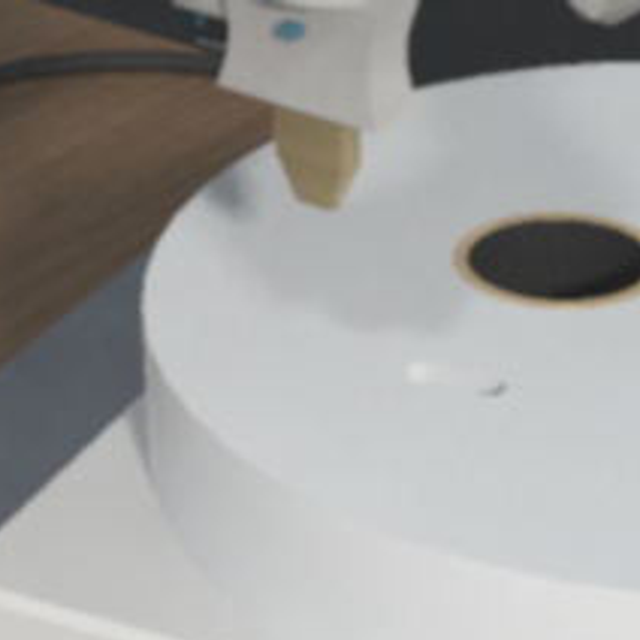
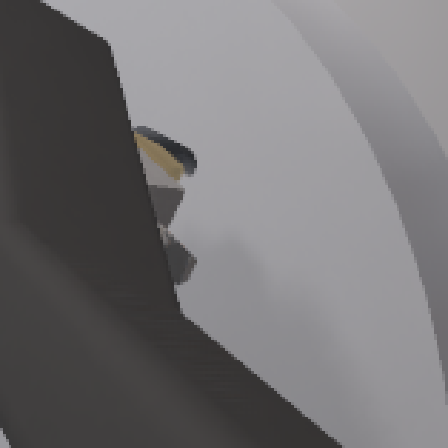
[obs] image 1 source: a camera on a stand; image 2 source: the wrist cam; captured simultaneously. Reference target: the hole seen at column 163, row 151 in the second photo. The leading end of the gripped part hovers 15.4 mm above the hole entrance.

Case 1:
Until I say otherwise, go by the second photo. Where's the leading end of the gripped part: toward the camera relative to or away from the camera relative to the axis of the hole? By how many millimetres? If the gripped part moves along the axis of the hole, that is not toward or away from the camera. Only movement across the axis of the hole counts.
toward, 11.7 mm

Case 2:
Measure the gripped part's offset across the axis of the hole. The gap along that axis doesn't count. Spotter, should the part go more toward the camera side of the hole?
No

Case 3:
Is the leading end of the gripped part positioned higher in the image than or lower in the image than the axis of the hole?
lower

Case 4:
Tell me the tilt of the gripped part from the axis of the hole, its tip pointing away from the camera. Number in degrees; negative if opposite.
0.4

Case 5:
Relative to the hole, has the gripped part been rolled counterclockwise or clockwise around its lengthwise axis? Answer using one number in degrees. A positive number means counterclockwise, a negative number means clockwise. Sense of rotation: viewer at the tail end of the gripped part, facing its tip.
-13.5

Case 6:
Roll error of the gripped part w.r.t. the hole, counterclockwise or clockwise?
clockwise
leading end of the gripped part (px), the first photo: [317, 203]
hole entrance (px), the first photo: [455, 379]
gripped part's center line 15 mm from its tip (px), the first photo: [316, 24]
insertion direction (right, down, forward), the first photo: [0.05, 0.79, 0.61]
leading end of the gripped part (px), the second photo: [168, 159]
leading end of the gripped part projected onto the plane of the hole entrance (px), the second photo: [255, 160]
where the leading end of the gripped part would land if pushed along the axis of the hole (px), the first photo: [316, 371]

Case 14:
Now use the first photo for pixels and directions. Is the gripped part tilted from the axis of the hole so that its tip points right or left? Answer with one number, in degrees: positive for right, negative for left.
0.4
